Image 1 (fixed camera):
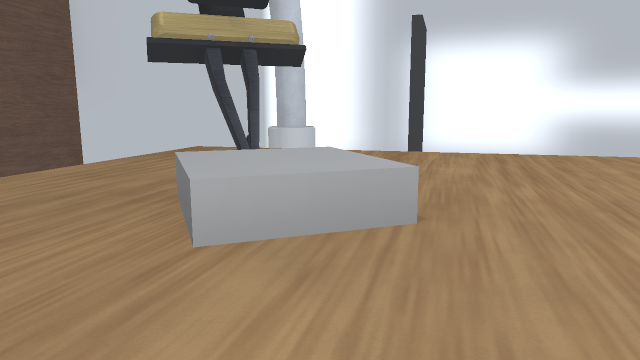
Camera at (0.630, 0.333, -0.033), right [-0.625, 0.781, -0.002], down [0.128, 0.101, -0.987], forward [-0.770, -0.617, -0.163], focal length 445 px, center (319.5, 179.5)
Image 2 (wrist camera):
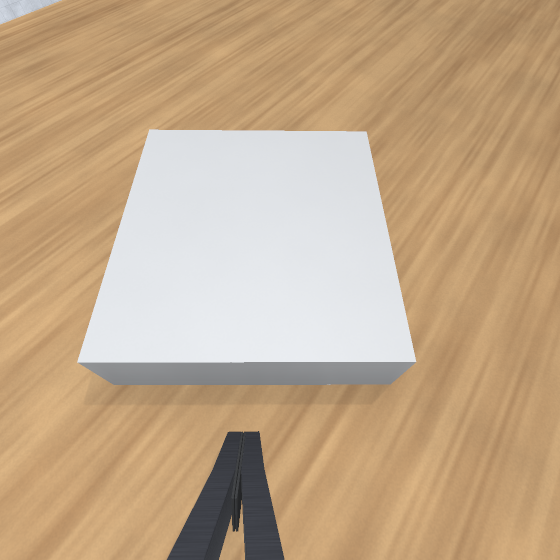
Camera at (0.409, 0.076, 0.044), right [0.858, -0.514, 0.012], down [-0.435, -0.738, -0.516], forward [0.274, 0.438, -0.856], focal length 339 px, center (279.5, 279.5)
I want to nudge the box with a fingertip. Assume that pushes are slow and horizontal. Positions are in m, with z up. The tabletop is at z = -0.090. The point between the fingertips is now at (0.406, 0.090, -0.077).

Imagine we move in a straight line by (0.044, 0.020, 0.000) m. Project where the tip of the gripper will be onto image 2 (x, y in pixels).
(321, 329)

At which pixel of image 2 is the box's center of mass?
(255, 242)

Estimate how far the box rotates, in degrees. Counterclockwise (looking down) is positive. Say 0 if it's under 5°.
14

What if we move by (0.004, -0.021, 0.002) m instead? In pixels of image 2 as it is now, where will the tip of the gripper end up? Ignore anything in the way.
(289, 505)

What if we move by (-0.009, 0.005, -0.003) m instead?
(214, 448)

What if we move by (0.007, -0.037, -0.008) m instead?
(325, 552)
